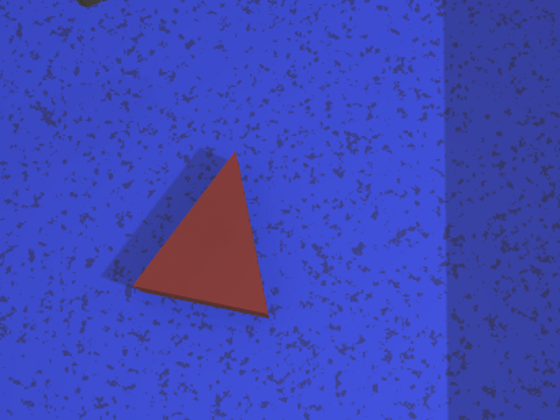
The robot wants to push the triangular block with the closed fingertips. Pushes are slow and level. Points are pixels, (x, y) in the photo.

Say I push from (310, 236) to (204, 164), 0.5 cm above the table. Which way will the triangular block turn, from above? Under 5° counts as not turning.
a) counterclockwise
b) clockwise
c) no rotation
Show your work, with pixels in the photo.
In the photo, it goes mostly left.
The center of mass is at (214, 253).
The push's line passes above the center of mass.
Pushing left, above the center of mass, turns it counterclockwise.
Answer: a
